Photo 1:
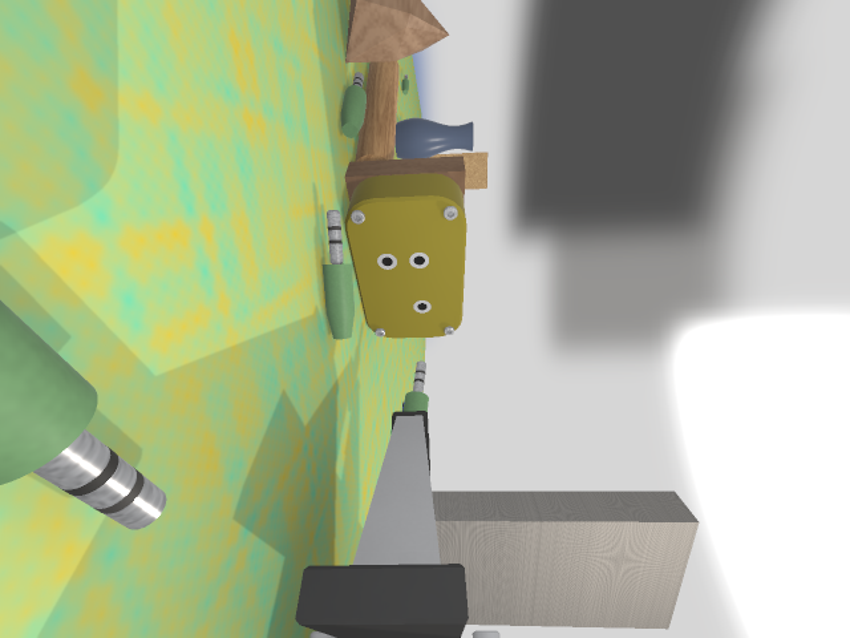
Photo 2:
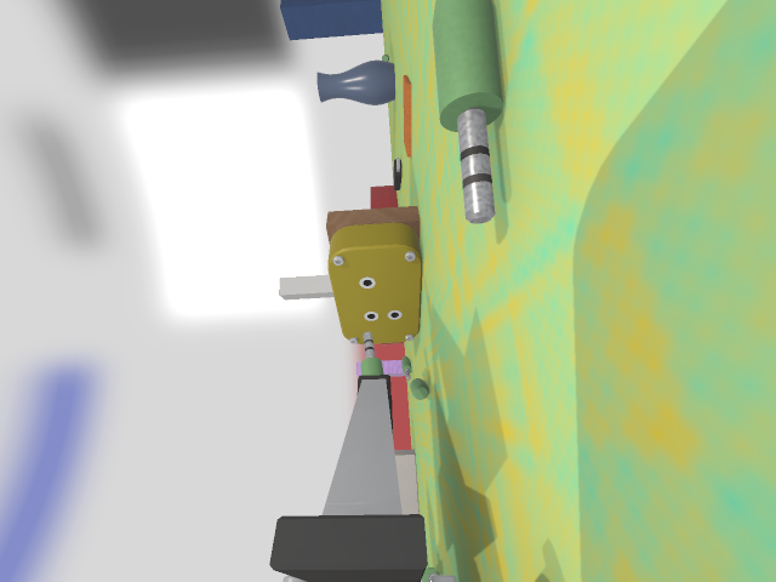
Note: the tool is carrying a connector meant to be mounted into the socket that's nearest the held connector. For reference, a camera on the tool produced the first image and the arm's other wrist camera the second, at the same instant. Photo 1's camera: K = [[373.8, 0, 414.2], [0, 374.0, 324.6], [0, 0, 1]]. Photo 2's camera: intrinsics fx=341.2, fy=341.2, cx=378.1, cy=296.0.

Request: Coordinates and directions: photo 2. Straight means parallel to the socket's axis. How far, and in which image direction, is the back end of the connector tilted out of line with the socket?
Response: 6° to the right
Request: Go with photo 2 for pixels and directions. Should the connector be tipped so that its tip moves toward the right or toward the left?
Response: Its tip should move toward the right.
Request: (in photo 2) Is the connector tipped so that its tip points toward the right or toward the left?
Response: Its tip points toward the left.
